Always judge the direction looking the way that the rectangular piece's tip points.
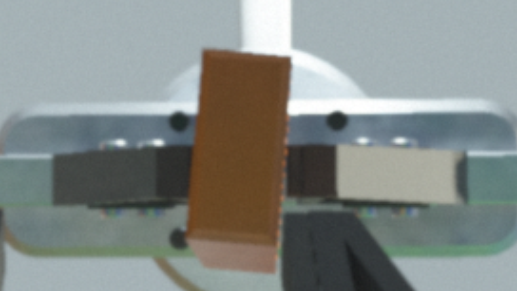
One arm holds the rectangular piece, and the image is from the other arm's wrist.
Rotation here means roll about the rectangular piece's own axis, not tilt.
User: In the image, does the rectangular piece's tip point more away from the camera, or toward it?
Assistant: Toward
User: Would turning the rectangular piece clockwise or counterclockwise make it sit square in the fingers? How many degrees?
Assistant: Clockwise, 5°
